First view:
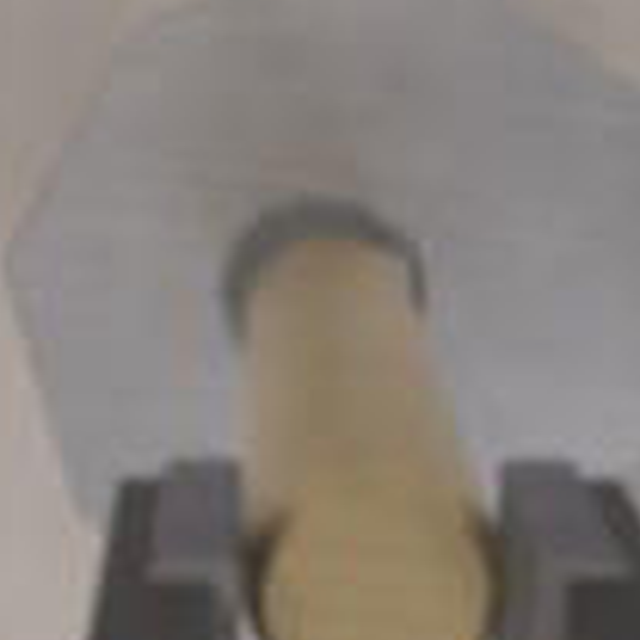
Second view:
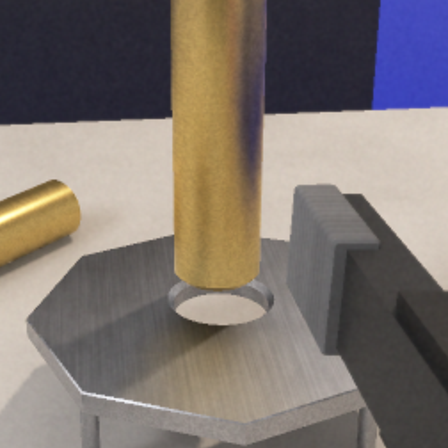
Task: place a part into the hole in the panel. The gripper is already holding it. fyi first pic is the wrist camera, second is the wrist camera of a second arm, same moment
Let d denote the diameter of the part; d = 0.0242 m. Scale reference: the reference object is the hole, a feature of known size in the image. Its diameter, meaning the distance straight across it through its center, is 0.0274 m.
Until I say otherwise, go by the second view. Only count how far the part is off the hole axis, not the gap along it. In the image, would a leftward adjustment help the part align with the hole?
No

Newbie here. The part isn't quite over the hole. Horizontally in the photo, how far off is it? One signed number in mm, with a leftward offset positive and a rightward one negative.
+1 mm
